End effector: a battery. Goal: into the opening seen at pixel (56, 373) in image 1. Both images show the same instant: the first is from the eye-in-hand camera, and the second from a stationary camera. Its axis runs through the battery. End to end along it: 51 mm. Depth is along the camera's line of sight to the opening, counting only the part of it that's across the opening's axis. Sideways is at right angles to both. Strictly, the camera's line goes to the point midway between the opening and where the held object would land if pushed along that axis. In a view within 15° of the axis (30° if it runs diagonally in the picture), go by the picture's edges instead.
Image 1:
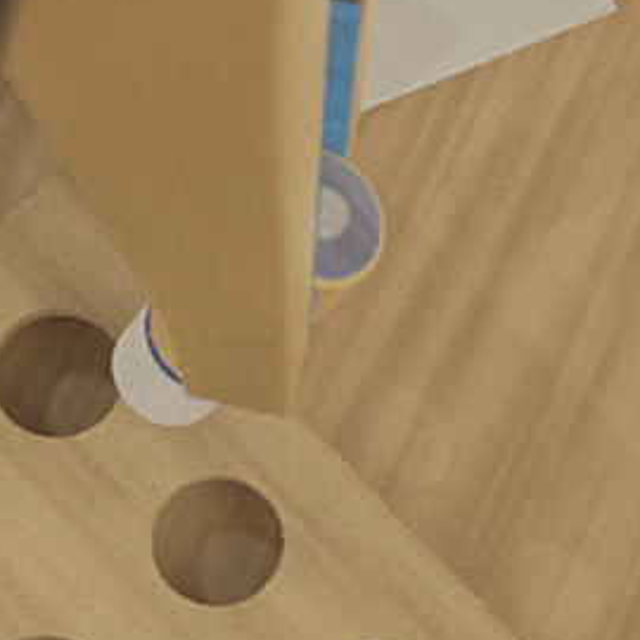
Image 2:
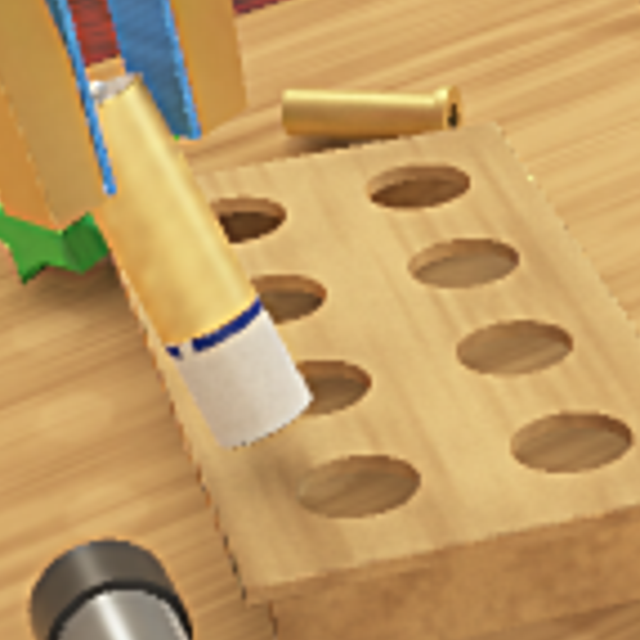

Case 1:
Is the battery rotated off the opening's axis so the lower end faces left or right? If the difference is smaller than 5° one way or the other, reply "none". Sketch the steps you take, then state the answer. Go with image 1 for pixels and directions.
Lower end at [167, 372]
50 mm back along its center line: [320, 215]
If it were straight, that would be at [117, 220]
The difference has a component of 190.4 px right
At about 10.5 px/mm, that's 190.4 / 10.5 = 18.1 mm
Its upper end leans asin(18.1 / 50) = 21° that way, so its lower end points left
Final answer: Left
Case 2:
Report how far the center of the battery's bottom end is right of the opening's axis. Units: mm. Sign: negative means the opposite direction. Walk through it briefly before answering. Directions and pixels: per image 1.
Lower end at [167, 372], opening at [56, 373]
Gap along the axis ≈ 6.3 mm
Pushed straight in, it lands at [171, 385]
Its miss has a component of 99.2 px right
Scale that way ≈ 7.72 px/mm
Offset = 99.2 / 7.72 = 12.8 mm
Final answer: 12.8
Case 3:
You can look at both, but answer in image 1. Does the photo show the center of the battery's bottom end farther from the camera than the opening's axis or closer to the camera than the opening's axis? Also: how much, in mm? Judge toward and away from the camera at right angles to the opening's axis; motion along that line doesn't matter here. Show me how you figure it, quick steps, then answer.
Image 1: lower end at [167, 372], opening at [56, 373]
Image 2: lower end at [265, 422], opening at [357, 486]
Let g be the gap along the axis, d the offset away from image 1's camera, and s the offset to the right in image 1
s ≈ 12.8 mm
In image 1 it looks -6.4 mm out along the axis: 0.31 g + 0.94 d - 0.1 s = -6.4
In image 2 it looks 10.2 mm out along the axis: 0.87 g - 0.48 d + 0.08 s = 10.2
Solving: g = 6.4 mm, d = -7.6 mm
Final answer: Closer, 7.6 mm
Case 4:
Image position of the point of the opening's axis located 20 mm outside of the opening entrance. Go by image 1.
[28, 324]
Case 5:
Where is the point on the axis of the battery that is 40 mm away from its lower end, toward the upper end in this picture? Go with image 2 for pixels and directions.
[126, 164]
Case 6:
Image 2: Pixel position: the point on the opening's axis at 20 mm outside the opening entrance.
[341, 355]
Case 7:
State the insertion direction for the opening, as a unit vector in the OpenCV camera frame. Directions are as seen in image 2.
[0.05, 0.86, 0.51]
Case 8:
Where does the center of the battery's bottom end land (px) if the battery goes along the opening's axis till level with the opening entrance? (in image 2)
[271, 462]
